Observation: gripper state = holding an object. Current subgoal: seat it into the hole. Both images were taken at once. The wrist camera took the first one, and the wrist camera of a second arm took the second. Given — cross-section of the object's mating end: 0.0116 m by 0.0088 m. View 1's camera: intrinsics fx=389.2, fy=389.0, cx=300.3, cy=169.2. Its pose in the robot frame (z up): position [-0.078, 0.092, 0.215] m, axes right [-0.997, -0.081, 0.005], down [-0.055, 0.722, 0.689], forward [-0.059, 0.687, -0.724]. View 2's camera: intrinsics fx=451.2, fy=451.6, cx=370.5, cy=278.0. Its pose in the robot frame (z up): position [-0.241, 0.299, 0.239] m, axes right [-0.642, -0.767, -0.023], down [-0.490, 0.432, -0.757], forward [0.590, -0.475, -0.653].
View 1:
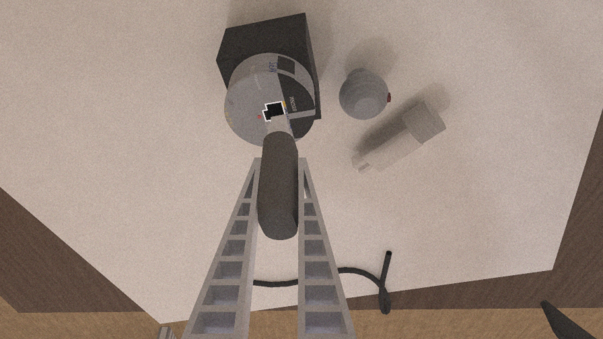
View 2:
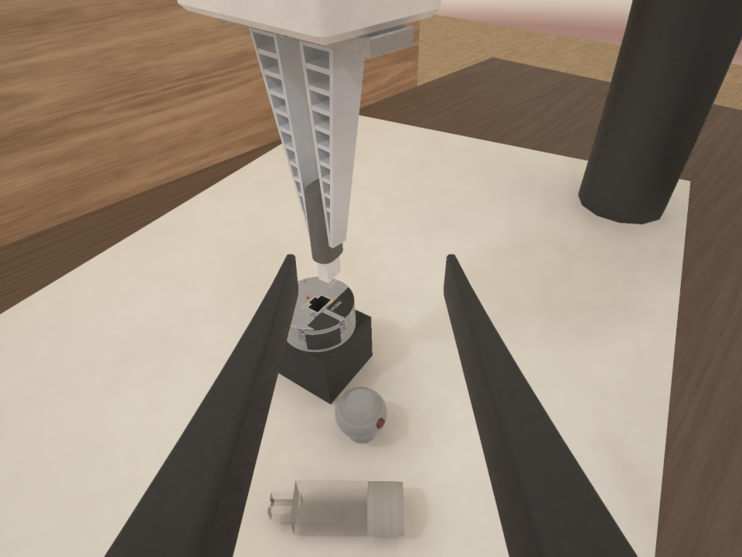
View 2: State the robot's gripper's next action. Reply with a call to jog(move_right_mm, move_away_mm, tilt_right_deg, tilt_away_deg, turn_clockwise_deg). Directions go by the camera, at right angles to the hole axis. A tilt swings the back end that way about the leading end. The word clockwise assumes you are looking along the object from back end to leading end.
jog(-7.7, -1.3, 0, 0, 2)
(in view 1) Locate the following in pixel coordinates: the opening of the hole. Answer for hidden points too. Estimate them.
(276, 113)
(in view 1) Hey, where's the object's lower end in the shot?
(281, 125)
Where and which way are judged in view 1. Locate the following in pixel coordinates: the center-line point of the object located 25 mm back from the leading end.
(280, 164)
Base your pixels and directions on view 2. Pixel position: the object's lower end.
(330, 275)
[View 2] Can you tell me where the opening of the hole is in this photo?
(319, 303)
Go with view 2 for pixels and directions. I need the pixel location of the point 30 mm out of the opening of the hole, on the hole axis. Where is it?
(314, 263)
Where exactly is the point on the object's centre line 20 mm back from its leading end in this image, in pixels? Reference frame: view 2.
(327, 246)
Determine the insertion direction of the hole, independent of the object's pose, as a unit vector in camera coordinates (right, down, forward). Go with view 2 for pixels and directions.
[0.02, 0.76, 0.65]
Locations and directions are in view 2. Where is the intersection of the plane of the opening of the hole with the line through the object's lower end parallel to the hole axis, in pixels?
(332, 300)
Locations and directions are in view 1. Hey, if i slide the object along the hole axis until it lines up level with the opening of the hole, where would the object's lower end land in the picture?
(283, 101)
